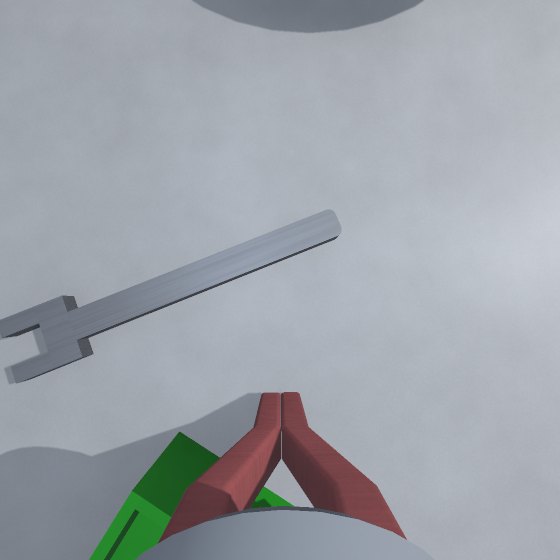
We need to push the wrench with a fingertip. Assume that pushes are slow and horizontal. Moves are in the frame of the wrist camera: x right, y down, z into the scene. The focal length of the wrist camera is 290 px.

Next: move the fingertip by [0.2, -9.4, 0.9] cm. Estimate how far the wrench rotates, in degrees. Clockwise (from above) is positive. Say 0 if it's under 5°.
-17
